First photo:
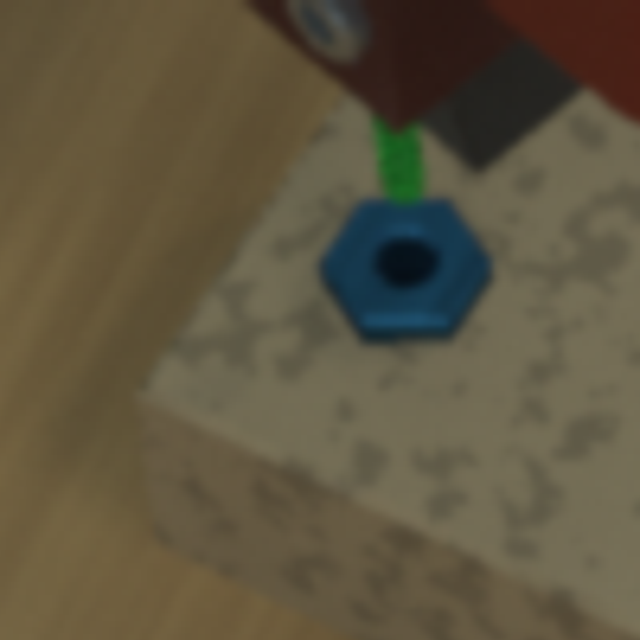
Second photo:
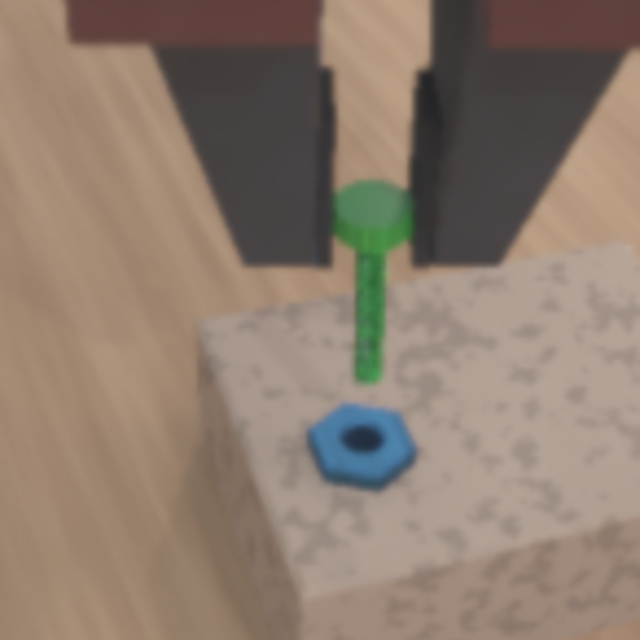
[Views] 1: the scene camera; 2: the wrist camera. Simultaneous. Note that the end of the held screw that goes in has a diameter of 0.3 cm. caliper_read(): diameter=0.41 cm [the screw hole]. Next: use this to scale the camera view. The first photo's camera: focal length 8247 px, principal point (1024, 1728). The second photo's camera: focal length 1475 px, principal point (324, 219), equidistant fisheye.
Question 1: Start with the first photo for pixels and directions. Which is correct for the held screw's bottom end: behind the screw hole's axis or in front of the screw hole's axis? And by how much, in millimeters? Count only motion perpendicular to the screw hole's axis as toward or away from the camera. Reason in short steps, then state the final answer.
The first photo: bottom at (404, 186), screw hole at (405, 257)
The second photo: bottom at (368, 376), screw hole at (362, 436)
Let g be the gap along the axis, d the offset away from the first photo's camera, and s the offset to the right in the first photo
s ≈ 0.3 mm
In the first photo it looks 4.5 mm out along the axis: 0.56 g + 0.83 d = 4.5
In the second photo it looks 0.2 mm across the axis (right is positive): -0.82 d + 0.58 s = 0.2
Solving: g = 8.1 mm, d = 0.0 mm
So: 0.0 mm
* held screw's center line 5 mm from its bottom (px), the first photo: (397, 141)
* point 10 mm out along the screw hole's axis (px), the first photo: (397, 169)
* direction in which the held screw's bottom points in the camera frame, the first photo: [0.02, 0.40, 0.92]
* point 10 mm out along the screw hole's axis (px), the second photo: (366, 363)
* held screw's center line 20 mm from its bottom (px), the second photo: (372, 214)
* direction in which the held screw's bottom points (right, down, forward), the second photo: [0.00, 0.78, 0.62]
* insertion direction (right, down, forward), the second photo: [-0.02, 0.80, 0.60]
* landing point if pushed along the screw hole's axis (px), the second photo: (364, 435)
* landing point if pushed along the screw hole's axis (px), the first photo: (410, 257)
